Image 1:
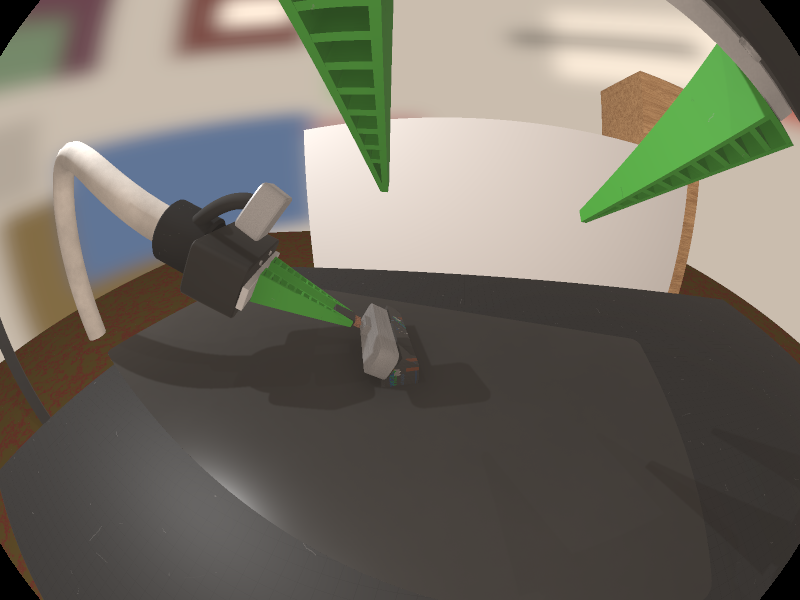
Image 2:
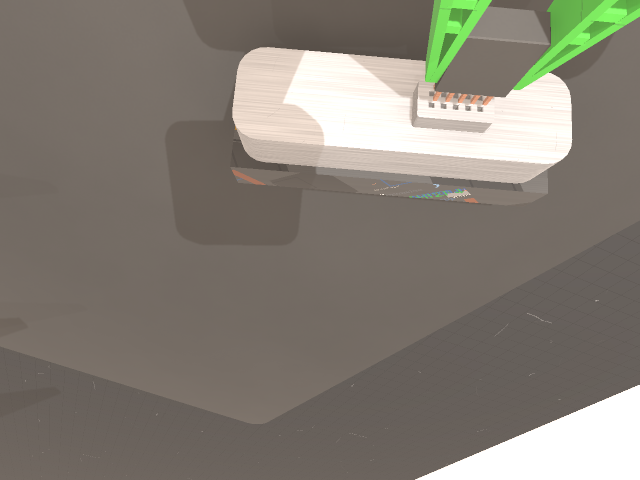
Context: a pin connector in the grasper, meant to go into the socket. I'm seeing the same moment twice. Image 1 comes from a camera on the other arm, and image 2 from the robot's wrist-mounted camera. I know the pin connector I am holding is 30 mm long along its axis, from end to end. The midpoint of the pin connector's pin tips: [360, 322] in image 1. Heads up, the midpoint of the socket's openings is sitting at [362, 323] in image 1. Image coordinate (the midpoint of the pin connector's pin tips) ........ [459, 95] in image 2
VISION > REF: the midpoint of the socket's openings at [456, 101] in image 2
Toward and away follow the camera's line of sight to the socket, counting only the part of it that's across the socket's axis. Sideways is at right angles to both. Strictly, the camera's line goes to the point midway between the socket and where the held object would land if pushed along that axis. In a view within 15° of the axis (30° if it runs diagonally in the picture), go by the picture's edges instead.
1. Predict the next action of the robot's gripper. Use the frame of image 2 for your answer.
It's lined up and straight, so slide it straight in.

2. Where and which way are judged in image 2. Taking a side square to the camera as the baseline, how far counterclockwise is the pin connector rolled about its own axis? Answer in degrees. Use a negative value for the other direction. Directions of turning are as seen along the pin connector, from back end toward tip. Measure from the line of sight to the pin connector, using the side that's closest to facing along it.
30
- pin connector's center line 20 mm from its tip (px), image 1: [342, 314]
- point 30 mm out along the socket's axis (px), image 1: [336, 311]
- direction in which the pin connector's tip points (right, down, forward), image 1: [0.84, 0.42, 0.34]
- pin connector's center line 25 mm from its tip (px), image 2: [498, 38]
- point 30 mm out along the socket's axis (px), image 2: [501, 33]
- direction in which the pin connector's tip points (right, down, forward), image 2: [-0.03, 0.18, 0.98]
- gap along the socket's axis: 3.2 mm
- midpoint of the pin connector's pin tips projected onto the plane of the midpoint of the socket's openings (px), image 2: [456, 101]
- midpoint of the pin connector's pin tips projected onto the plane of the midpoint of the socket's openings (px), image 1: [362, 323]

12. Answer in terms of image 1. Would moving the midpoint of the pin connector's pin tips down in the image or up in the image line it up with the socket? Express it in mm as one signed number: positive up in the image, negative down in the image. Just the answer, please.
0.0
